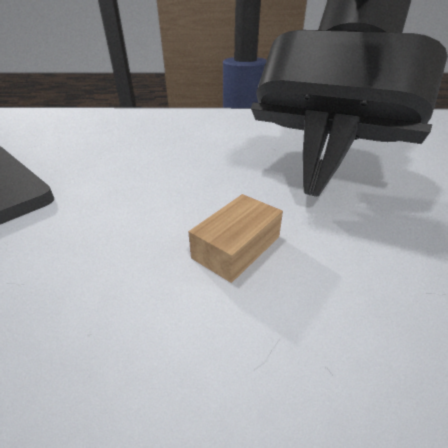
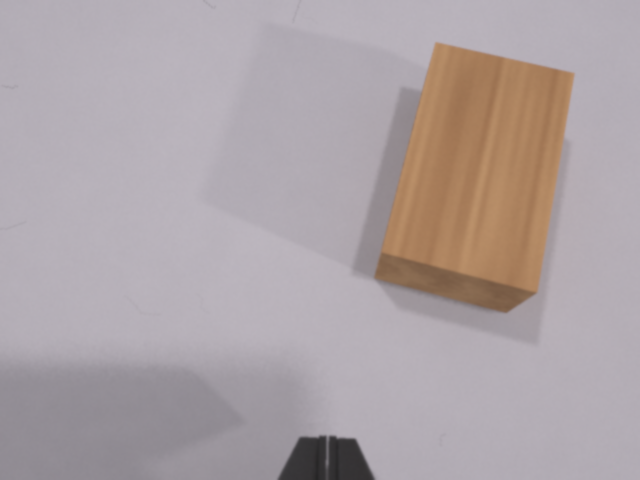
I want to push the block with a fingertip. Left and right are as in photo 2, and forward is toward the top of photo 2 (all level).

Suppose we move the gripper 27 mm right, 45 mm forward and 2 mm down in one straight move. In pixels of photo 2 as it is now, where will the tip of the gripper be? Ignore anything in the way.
(455, 222)

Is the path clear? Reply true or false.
false
